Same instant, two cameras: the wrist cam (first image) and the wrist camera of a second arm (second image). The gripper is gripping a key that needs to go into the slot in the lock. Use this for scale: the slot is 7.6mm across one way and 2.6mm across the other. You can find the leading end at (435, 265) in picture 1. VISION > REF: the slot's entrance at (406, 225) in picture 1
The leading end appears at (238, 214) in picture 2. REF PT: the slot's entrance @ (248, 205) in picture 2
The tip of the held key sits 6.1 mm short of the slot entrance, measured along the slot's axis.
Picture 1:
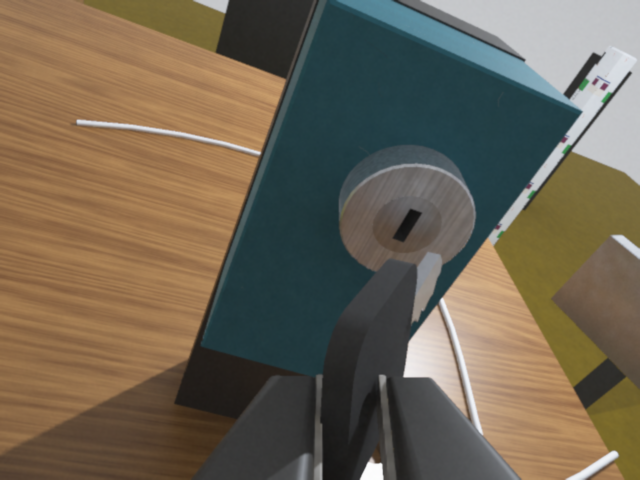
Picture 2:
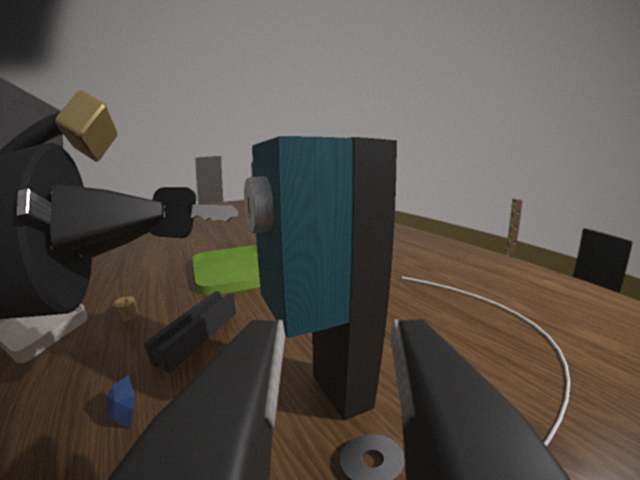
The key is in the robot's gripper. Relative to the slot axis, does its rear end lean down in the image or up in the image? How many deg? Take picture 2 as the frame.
7° up
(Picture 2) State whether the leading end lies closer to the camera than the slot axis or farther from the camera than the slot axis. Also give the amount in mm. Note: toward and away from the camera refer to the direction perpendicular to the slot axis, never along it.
6.0 mm closer
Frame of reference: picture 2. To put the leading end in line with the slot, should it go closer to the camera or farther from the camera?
Farther
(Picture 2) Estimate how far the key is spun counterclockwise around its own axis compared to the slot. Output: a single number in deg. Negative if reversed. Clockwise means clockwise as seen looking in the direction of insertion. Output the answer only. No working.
23
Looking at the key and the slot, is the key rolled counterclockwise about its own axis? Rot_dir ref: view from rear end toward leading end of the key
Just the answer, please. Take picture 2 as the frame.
Yes
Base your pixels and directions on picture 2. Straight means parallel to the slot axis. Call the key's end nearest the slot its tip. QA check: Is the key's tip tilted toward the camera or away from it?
The tip is tilted 27° toward the camera.
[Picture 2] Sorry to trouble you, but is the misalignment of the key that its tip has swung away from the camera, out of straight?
No
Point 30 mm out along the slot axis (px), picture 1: (434, 344)
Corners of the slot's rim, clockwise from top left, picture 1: (410, 208), (422, 212), (403, 242), (391, 238)
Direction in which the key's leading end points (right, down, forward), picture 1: [0.43, -0.33, 0.84]
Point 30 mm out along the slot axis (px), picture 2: (184, 212)
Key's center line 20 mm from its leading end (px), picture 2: (198, 213)
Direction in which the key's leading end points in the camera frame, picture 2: [1.00, 0.06, -0.04]
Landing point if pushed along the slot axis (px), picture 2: (251, 213)
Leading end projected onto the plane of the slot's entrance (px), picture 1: (429, 246)
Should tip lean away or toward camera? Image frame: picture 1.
toward
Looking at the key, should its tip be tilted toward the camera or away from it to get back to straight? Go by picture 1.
toward
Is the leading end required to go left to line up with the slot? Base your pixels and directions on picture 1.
Yes
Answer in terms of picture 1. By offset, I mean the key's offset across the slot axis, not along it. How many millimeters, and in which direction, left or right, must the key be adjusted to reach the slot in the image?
3.3 mm, left
